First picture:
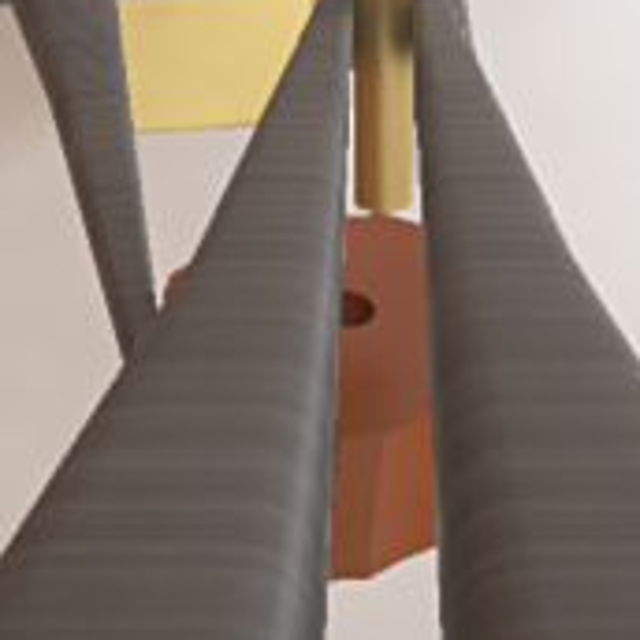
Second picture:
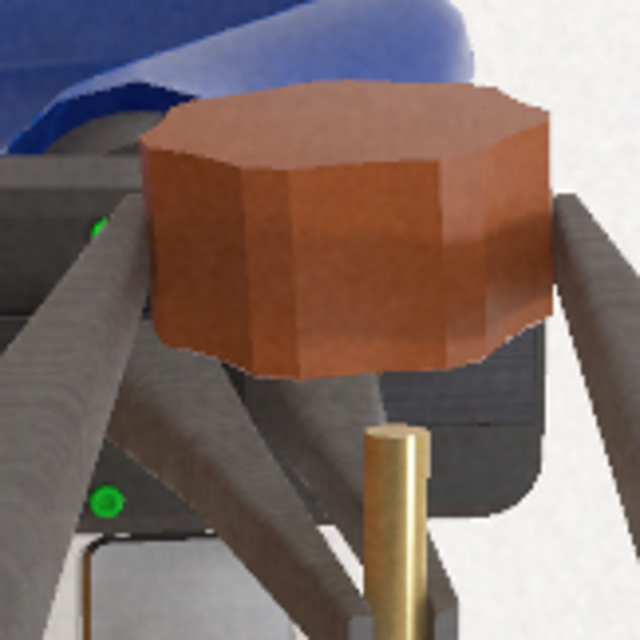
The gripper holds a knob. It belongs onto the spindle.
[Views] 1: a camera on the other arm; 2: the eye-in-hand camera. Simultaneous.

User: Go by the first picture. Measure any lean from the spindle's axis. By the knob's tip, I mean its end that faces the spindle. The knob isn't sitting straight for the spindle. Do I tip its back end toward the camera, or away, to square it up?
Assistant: Toward
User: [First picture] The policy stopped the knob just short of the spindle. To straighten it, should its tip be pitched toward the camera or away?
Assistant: Its tip should be pitched away from the camera.
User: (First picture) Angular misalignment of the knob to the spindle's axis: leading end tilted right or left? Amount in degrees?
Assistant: Right, 5°
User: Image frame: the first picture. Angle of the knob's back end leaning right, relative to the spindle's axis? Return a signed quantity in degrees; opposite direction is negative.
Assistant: -5
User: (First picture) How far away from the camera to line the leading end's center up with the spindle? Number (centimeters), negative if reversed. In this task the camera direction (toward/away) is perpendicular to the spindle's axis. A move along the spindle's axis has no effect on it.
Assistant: 0.11
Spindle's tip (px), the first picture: (383, 201)
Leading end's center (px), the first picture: (344, 308)
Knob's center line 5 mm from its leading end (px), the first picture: (340, 350)
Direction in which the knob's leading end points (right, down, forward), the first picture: [0.09, -0.89, -0.44]
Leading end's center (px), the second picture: (353, 310)
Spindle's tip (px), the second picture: (396, 431)
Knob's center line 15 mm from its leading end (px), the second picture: (345, 143)
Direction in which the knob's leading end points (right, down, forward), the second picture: [0.04, 0.97, 0.26]
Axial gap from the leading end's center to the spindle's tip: 1.05 cm
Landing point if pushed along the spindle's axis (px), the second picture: (352, 430)
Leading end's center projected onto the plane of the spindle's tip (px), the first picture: (343, 206)
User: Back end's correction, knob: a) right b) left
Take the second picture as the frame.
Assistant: a
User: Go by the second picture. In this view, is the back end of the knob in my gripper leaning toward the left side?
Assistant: Yes
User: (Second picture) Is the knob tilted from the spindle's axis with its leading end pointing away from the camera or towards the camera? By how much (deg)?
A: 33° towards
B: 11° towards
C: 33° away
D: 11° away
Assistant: D
